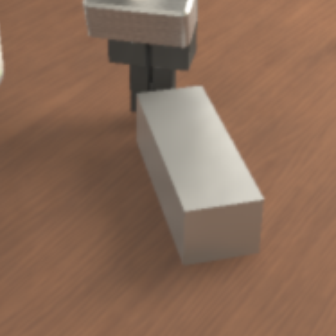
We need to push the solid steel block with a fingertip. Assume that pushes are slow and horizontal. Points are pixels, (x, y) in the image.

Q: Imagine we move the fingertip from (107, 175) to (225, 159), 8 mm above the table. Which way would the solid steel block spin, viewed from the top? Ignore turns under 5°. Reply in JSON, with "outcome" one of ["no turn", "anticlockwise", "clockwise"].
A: {"outcome": "clockwise"}
